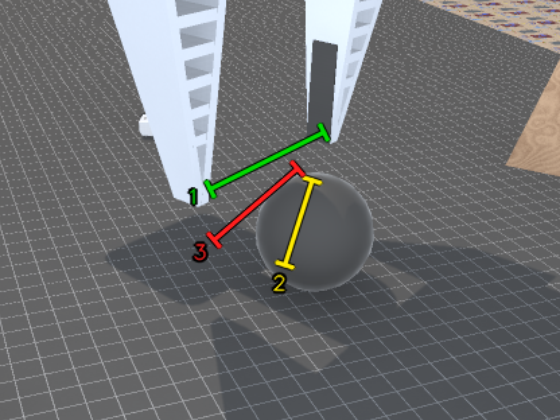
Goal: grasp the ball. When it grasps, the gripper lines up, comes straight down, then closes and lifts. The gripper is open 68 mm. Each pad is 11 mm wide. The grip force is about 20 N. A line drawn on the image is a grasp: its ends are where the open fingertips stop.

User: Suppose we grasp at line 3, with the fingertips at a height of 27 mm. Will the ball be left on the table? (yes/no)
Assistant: yes
